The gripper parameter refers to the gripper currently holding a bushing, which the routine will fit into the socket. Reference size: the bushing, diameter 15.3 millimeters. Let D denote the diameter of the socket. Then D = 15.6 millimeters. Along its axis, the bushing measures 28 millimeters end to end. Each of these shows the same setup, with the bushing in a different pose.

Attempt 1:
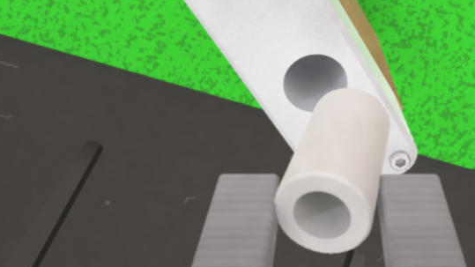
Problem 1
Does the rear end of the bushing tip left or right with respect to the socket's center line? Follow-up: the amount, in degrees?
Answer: Left, 16°
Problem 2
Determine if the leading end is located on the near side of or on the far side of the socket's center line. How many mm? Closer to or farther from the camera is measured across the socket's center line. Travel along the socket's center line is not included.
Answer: Near side, 3.4 mm
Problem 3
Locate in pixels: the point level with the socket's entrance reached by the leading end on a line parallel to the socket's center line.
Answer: (337, 66)

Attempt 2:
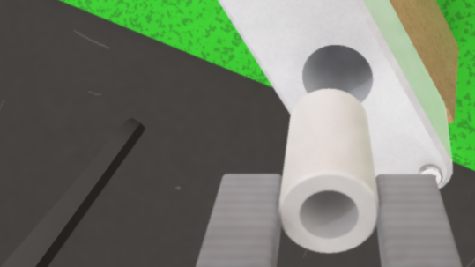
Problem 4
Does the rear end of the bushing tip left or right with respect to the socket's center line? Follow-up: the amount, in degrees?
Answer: Right, 7°
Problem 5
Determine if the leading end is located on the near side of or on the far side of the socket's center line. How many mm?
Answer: Far side, 3.1 mm
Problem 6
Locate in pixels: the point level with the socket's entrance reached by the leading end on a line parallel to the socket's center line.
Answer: (337, 91)

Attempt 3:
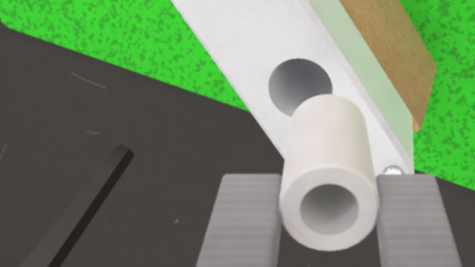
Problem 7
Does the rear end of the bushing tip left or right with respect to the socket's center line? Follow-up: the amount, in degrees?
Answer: Right, 7°
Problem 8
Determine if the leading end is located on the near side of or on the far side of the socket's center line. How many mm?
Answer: Near side, 4.0 mm
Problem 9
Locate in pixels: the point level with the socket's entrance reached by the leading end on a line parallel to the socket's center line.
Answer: (340, 87)
